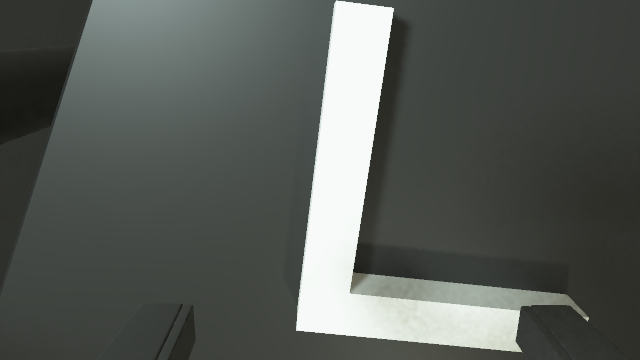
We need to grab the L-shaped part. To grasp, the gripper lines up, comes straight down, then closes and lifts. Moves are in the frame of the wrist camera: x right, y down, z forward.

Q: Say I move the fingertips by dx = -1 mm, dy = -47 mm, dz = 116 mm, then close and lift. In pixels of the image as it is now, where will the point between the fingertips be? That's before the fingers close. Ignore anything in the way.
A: (335, 147)

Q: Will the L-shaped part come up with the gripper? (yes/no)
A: yes
